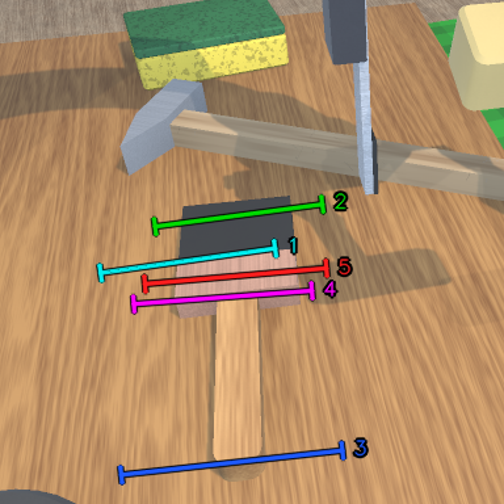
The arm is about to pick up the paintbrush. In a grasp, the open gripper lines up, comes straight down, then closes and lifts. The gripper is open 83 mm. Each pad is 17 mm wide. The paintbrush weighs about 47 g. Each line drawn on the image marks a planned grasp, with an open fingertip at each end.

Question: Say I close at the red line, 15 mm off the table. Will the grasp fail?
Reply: Yes.
